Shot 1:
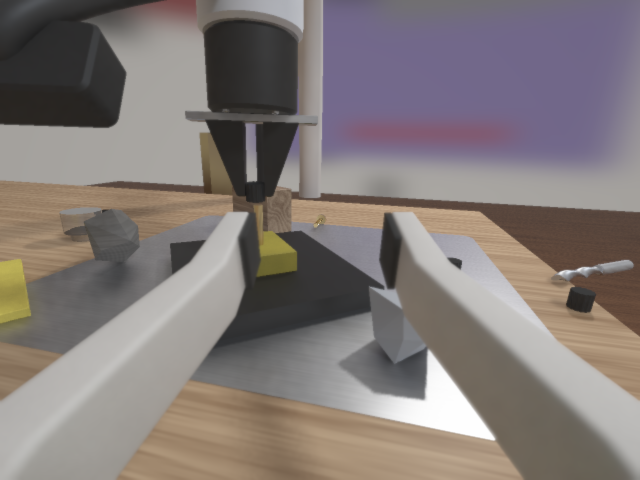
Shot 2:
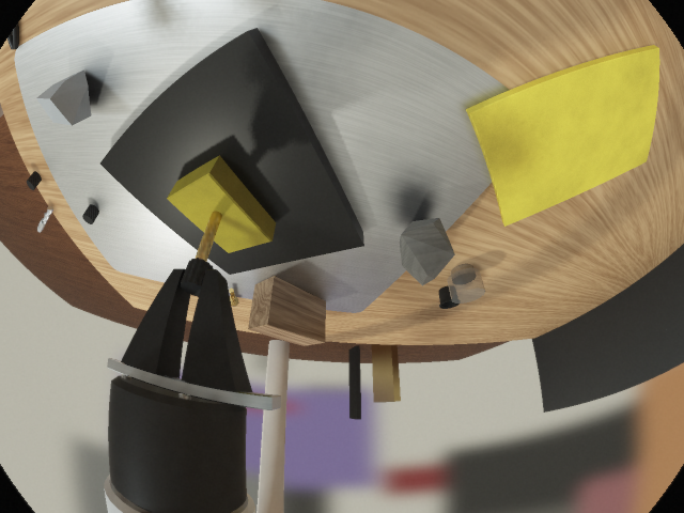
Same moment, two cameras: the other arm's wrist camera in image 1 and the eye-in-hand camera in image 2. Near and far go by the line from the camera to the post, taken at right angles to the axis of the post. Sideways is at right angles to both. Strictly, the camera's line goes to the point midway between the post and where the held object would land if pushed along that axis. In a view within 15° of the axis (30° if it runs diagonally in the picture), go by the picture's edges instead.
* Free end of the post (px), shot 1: [258, 204]
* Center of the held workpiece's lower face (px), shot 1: [255, 200]
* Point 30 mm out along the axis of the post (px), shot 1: [256, 166]
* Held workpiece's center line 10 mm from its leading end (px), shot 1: [255, 188]
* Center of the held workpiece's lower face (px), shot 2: [201, 266]
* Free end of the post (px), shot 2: [200, 261]
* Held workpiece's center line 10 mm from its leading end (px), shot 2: [195, 282]
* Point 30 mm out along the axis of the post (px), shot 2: [185, 313]
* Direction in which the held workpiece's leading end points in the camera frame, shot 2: [-0.01, -0.79, 0.61]
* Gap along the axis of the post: 3.3 mm
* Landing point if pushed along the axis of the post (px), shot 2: [203, 261]
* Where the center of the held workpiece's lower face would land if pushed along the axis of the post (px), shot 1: [256, 204]
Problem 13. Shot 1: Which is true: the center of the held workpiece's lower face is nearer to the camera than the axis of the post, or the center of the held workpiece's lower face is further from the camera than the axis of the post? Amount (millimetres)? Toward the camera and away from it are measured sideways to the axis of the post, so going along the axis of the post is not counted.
0.4 mm further
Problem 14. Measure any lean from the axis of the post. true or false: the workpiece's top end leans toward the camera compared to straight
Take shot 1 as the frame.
true
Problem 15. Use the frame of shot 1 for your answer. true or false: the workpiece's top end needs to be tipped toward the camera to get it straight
false
